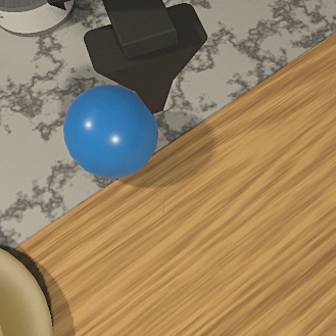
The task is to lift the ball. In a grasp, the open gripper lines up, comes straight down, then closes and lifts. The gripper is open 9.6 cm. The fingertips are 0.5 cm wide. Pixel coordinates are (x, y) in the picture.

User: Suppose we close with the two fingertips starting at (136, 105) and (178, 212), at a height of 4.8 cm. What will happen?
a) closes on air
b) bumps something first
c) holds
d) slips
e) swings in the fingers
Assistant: b
